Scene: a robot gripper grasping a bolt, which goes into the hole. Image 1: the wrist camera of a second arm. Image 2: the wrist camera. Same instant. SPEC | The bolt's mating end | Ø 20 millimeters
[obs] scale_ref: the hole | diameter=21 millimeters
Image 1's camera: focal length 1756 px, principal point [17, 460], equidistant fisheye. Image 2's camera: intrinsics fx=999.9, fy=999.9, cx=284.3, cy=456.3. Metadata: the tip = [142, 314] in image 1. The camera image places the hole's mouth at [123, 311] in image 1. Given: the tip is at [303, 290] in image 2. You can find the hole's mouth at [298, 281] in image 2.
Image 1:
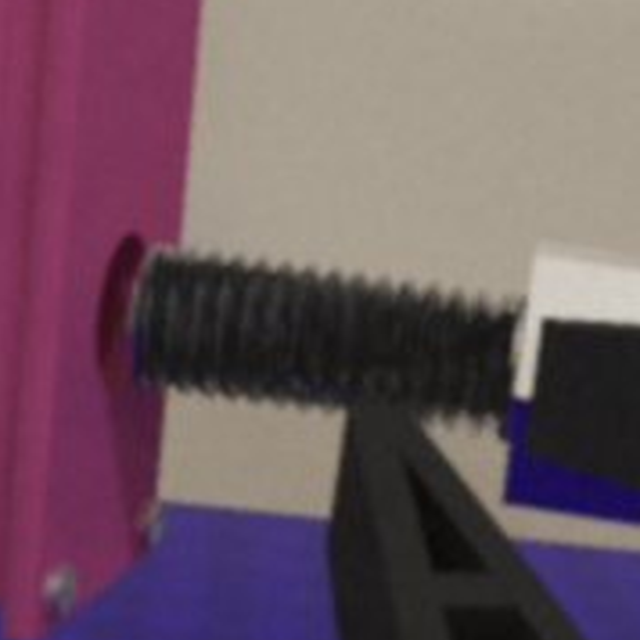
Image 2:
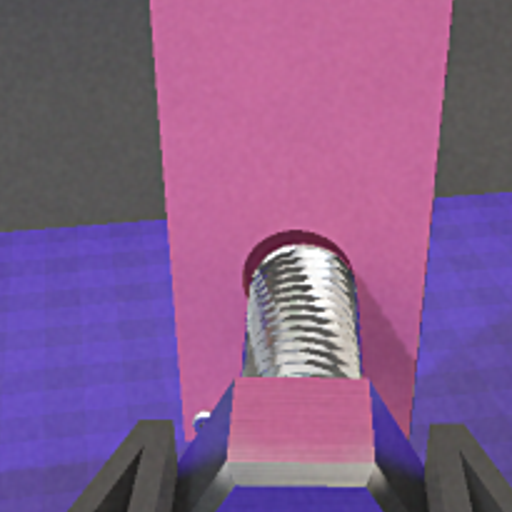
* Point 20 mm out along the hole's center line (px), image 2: [288, 340]
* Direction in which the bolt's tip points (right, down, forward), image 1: [-0.94, -0.15, 0.30]
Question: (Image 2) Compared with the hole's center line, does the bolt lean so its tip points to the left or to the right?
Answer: Left
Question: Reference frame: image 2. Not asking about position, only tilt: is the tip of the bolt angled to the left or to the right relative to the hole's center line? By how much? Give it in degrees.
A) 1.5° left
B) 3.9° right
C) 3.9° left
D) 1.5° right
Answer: C
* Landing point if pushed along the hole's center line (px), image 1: [126, 312]
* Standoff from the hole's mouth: 2.3 mm
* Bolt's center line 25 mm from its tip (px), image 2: [302, 367]
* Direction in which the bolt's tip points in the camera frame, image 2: [0.02, -0.64, 0.77]
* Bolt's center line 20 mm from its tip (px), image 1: [291, 335]
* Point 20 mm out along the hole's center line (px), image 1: [269, 333]
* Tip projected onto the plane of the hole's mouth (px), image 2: [304, 283]
